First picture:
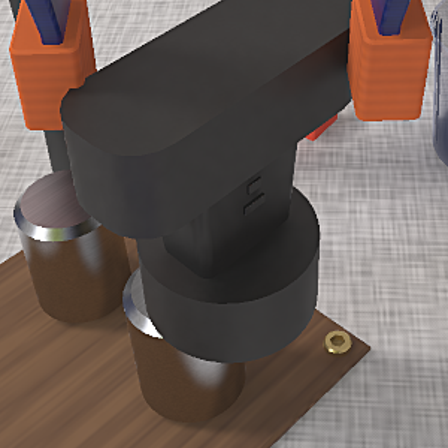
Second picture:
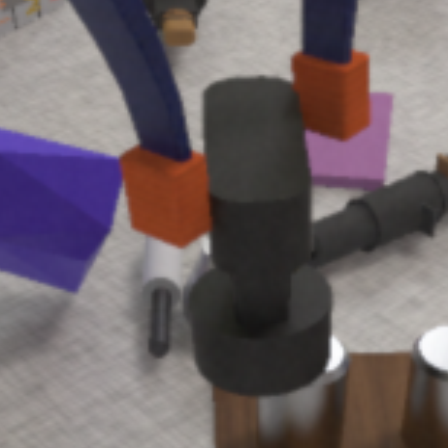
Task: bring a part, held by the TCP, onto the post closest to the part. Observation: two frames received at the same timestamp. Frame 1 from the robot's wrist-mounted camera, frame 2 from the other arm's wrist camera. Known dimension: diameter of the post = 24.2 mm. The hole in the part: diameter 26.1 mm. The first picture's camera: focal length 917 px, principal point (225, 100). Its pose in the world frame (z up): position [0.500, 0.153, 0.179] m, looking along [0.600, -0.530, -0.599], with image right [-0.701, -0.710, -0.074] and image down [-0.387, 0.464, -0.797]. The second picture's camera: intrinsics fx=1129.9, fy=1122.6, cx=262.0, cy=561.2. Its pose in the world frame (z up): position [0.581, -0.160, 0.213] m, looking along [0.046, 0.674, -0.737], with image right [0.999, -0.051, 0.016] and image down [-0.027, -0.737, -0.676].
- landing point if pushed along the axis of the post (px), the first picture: (231, 300)
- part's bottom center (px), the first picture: (230, 290)
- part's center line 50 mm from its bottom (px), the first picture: (220, 96)
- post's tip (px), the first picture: (179, 286)
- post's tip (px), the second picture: (303, 351)
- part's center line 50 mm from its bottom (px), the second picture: (255, 171)
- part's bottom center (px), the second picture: (262, 354)
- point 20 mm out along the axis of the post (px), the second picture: (307, 285)
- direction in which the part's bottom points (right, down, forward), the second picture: [0.03, 0.67, 0.74]
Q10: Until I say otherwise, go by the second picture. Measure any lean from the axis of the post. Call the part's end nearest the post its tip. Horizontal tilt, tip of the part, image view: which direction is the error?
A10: Right
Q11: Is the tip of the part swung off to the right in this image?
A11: Yes.
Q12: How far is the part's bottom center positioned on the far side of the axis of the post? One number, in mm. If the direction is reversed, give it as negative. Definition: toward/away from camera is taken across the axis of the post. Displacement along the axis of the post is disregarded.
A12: -5.6
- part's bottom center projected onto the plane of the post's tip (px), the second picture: (262, 363)
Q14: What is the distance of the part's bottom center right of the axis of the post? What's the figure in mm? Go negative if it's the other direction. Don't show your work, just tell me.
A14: -10.5
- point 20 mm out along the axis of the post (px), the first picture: (168, 216)
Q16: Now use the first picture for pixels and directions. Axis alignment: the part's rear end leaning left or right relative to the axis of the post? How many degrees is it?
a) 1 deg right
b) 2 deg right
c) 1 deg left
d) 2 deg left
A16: b
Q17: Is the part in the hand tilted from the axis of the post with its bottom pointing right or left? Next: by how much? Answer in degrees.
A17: left, 2 deg
